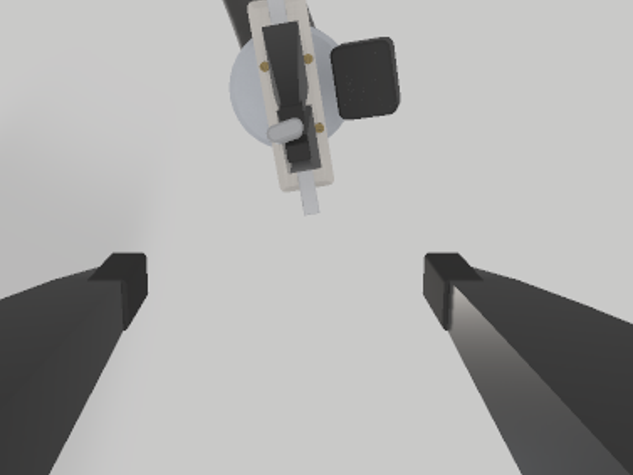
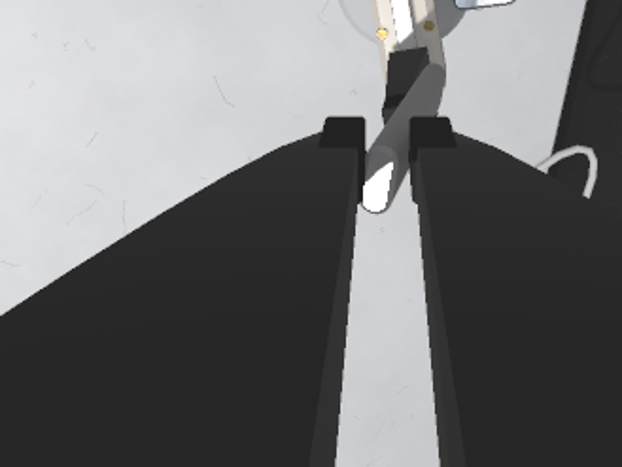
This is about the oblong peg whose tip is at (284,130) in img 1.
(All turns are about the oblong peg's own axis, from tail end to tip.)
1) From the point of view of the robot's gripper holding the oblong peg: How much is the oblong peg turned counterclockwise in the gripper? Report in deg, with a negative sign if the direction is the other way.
-9.4

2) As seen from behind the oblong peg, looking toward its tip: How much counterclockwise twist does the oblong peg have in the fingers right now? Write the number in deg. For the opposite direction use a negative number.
-9.4
